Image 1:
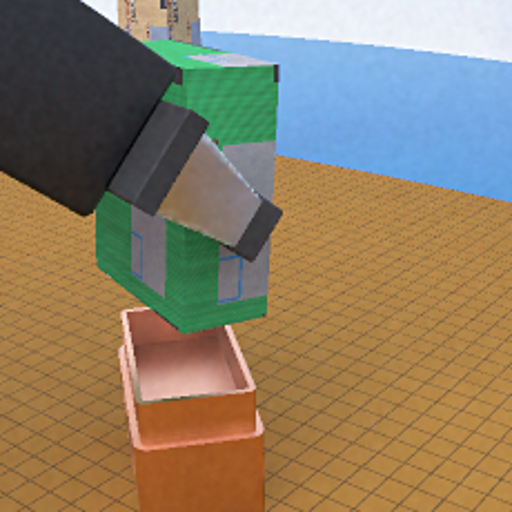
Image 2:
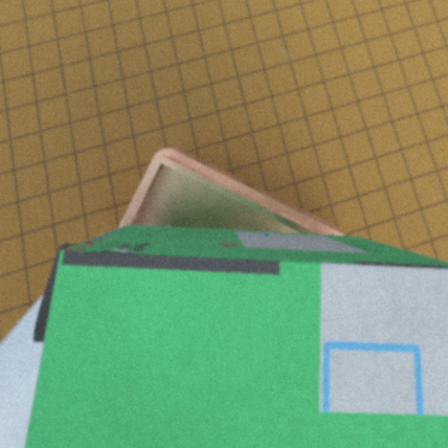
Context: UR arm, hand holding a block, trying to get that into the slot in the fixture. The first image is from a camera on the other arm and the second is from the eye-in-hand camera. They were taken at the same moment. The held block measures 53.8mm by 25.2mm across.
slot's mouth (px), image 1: [182, 346]
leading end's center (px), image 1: [176, 290]
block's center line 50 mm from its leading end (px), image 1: [178, 114]
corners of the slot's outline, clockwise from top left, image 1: [126, 311], [215, 302], [249, 388], [142, 401]
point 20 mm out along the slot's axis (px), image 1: [178, 283]
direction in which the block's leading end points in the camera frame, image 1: [-0.02, 0.89, 0.46]
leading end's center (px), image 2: [241, 293]
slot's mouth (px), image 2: [233, 267]
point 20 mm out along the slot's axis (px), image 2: [234, 286]
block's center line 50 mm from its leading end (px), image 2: [257, 347]
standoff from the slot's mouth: 19 mm
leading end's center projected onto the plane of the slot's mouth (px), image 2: [239, 275]
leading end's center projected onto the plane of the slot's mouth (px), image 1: [180, 350]
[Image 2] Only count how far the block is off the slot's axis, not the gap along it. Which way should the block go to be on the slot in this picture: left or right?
left
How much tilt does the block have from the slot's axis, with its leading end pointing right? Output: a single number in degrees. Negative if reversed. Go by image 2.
-1
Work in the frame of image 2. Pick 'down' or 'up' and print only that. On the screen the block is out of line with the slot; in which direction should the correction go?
up
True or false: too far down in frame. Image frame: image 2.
True
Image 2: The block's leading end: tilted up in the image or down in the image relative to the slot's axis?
down
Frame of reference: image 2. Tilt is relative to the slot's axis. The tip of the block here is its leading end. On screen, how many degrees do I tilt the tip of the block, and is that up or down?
4°, up
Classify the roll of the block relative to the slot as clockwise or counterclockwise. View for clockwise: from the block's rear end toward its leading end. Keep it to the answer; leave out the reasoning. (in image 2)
counterclockwise
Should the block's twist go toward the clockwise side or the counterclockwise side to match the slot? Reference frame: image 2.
clockwise
